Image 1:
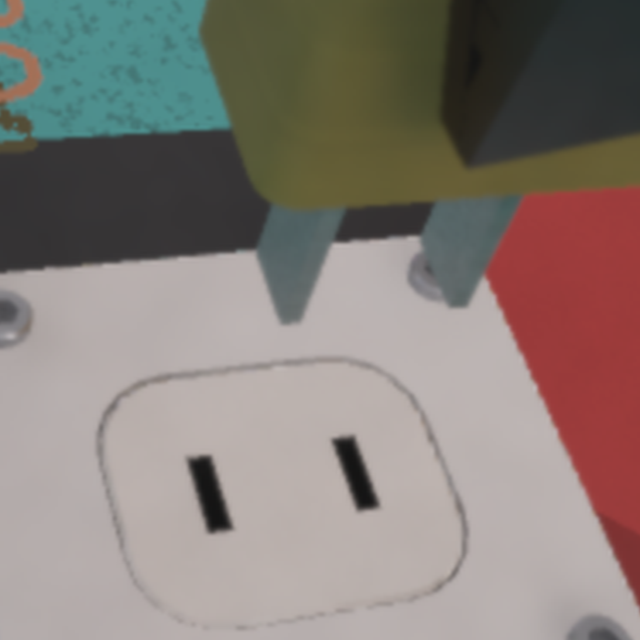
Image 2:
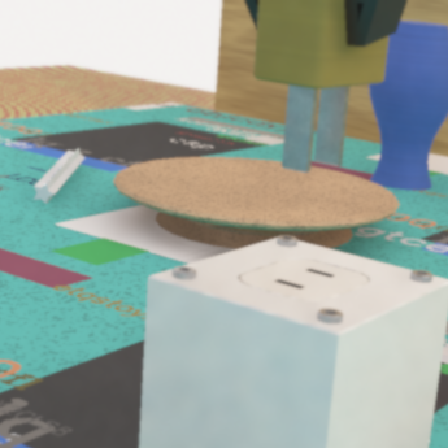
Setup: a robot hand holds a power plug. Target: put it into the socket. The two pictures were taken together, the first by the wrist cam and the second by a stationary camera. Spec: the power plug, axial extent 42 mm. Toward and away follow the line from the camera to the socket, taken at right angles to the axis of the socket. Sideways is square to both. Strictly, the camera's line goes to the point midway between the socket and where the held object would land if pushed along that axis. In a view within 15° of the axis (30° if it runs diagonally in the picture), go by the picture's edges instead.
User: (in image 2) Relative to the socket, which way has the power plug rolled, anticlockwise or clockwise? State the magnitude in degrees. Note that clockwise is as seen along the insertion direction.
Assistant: Clockwise, 1 deg
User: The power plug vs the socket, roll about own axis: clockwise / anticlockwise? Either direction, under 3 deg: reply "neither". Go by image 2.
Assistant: neither
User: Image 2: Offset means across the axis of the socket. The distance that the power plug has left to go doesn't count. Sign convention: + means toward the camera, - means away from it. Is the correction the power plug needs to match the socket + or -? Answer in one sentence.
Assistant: The correction is +.
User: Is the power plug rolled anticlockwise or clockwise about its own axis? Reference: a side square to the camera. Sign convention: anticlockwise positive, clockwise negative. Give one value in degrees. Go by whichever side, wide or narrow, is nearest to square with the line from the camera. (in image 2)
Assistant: -32
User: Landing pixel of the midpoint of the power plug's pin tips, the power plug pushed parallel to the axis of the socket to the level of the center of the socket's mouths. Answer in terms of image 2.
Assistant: (301, 277)
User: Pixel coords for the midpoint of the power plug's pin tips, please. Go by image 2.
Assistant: (312, 167)
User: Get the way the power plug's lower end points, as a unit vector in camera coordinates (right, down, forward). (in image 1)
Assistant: [-0.21, 0.68, 0.70]
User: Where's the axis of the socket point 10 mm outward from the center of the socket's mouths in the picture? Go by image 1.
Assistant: (313, 413)
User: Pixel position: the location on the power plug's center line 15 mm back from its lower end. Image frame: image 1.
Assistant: (421, 139)
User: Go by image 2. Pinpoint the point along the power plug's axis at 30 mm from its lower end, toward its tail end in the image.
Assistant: (325, 23)
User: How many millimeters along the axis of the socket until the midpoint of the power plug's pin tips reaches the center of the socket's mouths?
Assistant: 25 mm
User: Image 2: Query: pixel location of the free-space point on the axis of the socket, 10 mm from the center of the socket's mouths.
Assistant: (309, 234)
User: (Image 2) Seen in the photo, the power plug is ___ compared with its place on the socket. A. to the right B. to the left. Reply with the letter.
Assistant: B
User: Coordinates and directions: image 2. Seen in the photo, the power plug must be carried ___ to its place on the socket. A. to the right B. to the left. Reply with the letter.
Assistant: A
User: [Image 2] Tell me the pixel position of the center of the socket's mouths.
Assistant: (305, 278)
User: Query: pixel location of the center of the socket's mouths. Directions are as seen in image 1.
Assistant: (283, 482)
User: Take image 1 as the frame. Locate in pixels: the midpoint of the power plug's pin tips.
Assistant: (360, 283)
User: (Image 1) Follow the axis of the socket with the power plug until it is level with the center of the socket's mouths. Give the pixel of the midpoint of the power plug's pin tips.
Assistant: (280, 471)
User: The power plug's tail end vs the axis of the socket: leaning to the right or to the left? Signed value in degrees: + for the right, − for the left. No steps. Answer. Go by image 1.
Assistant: 0
